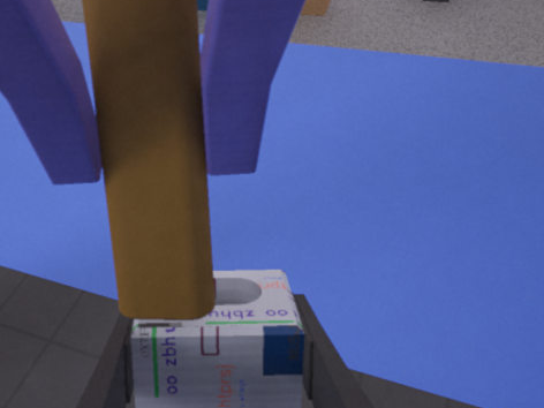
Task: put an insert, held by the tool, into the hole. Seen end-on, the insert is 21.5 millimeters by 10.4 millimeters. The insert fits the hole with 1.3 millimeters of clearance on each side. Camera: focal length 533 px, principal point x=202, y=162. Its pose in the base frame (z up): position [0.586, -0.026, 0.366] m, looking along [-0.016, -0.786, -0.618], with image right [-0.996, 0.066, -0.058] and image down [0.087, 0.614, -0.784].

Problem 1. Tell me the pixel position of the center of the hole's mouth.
x=213, y=291
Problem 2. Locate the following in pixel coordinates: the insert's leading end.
x=167, y=309
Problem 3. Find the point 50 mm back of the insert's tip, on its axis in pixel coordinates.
x=147, y=84
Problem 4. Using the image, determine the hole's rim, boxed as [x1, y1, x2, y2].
[166, 277, 261, 305]
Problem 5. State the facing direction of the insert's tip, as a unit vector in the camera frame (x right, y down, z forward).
[0.06, 0.95, 0.29]
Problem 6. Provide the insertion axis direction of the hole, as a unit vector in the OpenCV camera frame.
[0.02, 0.95, 0.30]
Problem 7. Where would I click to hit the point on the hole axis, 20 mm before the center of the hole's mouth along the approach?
x=212, y=216
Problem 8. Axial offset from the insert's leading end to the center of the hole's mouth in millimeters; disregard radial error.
4 mm
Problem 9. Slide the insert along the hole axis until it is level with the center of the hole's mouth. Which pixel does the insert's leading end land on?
x=168, y=324
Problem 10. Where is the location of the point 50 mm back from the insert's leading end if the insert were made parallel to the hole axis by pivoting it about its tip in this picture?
x=158, y=84
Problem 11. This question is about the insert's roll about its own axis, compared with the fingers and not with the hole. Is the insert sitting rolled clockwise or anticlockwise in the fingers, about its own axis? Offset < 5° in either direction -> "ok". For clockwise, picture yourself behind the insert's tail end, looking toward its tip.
Clockwise
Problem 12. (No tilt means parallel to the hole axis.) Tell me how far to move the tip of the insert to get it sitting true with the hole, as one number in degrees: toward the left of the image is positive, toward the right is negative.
2°
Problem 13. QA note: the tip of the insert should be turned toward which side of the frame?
Left
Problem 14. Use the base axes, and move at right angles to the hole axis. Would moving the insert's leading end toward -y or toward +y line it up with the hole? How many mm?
-y, 12 mm
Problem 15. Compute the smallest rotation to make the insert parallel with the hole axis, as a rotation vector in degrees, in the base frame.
[0, -2, -1]
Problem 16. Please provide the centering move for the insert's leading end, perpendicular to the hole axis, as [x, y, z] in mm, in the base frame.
[-11.1, -12.4, -5.4]
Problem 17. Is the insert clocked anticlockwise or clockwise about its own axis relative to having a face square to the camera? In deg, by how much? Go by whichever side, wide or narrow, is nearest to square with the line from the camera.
Clockwise, 13°
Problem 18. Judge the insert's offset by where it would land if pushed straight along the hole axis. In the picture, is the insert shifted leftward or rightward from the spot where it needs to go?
It's shifted leftward.
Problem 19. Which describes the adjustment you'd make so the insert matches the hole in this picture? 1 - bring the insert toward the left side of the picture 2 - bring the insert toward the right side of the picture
2
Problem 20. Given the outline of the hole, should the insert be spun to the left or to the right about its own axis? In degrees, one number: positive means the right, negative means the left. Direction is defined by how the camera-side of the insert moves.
7
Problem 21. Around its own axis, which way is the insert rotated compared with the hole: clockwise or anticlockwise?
Clockwise
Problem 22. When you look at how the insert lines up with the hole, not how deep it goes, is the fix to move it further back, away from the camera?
Yes
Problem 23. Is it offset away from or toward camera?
Toward
